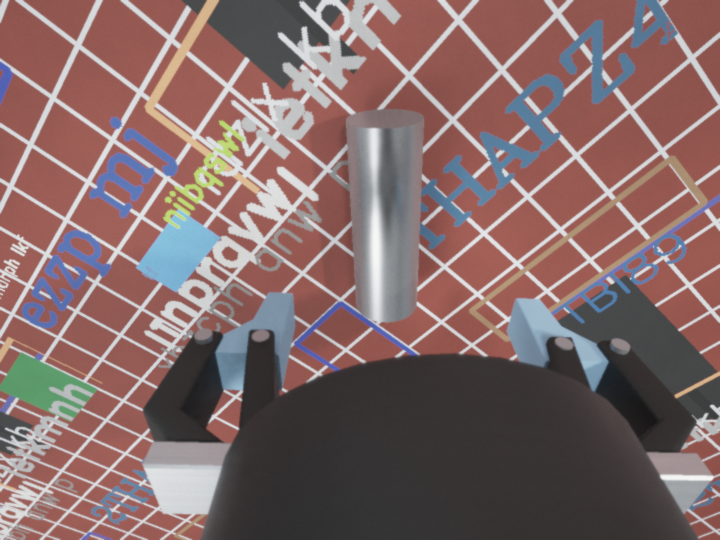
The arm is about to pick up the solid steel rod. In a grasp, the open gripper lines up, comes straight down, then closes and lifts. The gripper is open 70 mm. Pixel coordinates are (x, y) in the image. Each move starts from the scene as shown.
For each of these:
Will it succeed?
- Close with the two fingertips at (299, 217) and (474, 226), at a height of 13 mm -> Yes
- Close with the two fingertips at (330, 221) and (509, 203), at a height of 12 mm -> Yes
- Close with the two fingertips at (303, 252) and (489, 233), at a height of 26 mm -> No
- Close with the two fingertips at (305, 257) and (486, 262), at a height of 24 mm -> No
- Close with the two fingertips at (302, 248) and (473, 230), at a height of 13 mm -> Yes
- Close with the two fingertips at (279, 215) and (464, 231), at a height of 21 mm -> No
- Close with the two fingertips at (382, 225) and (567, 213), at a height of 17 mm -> No
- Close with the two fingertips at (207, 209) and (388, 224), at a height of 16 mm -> No
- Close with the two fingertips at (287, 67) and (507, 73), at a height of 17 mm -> No
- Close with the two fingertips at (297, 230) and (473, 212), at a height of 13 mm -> Yes
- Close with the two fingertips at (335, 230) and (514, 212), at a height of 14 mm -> Yes
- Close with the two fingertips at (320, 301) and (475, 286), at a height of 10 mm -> Yes
